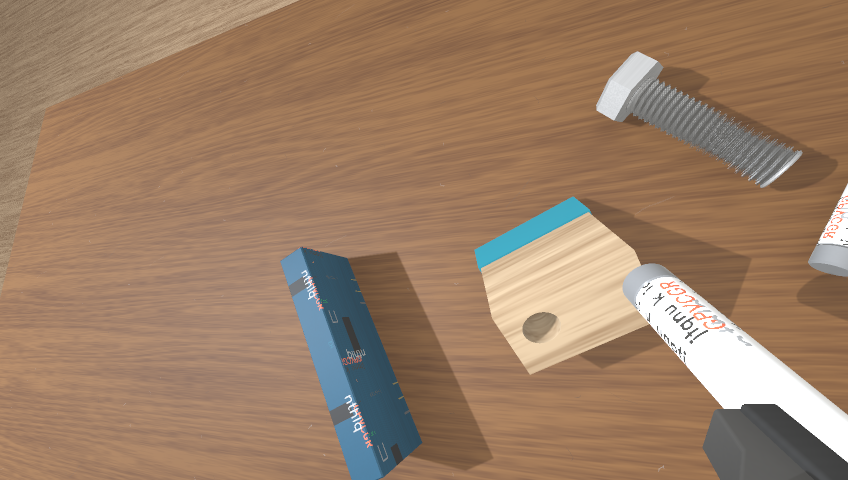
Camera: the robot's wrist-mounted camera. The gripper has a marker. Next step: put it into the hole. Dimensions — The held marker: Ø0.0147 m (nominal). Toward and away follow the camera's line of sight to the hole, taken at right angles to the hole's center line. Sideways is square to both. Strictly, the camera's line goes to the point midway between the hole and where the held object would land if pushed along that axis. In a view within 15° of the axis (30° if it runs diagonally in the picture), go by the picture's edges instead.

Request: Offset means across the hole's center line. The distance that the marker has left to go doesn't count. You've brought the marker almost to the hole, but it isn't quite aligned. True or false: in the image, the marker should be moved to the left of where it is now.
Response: True
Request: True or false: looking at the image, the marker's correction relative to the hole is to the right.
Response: False
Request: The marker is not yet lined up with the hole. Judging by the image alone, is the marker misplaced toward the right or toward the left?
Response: Toward the right
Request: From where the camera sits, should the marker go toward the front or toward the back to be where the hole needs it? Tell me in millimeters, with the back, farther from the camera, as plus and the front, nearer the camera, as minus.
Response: +16.4 mm
